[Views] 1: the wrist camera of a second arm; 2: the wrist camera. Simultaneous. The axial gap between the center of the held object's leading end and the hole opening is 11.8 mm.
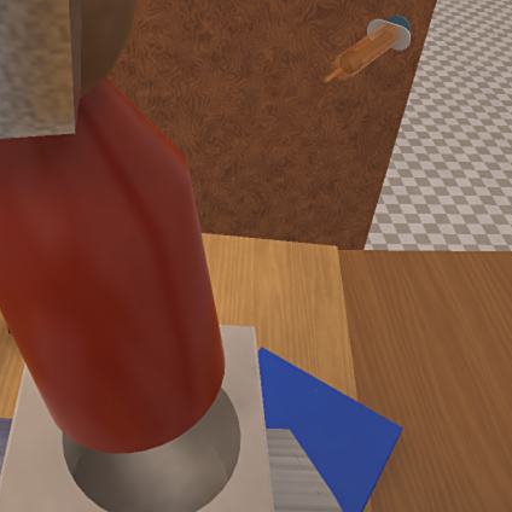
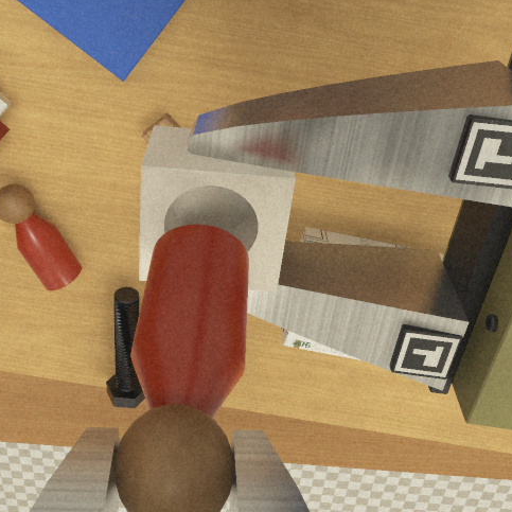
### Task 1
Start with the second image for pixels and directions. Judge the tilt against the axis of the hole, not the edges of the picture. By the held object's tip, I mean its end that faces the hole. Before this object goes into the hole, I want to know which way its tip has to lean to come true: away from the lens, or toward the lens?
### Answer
Away from the lens

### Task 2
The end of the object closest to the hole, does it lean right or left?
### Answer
It leans right.

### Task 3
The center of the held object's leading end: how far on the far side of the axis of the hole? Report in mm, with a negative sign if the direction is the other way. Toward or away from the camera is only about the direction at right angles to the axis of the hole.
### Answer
2.6
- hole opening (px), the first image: (151, 429)
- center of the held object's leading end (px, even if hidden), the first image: (134, 368)
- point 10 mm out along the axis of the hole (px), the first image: (152, 390)
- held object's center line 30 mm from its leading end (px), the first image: (80, 202)
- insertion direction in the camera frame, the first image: [-0.01, 0.78, 0.62]
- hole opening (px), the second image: (211, 227)
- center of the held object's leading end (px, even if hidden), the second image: (200, 258)
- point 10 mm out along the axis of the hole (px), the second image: (209, 247)
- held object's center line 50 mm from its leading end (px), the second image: (177, 442)
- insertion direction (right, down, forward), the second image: [0.05, -0.49, 0.87]
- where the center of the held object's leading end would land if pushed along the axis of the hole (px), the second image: (202, 234)
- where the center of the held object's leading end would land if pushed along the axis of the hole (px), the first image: (134, 415)

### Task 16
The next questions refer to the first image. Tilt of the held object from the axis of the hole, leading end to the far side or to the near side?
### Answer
near side

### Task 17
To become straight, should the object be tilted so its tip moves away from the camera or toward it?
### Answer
It should be tilted so its tip moves away from the camera.
